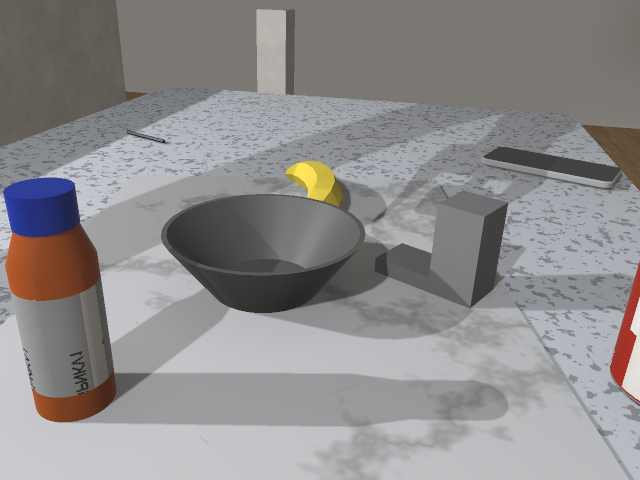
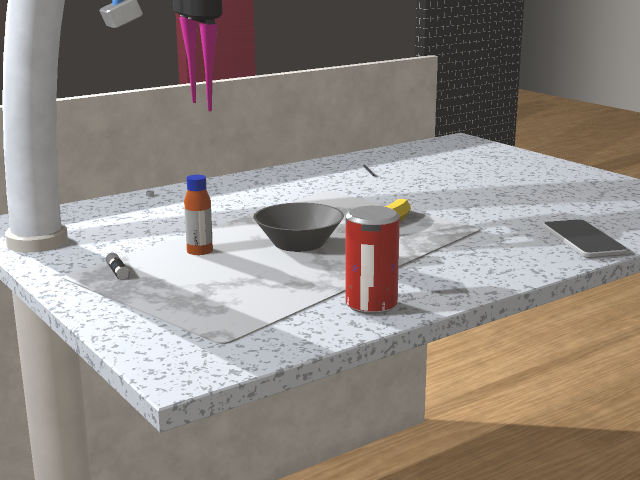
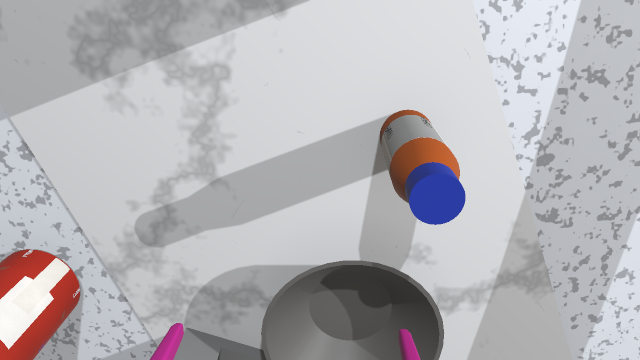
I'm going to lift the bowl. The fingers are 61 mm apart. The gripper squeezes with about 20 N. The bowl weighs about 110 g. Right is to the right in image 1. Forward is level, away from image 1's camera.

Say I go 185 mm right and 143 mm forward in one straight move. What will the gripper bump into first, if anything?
Nothing
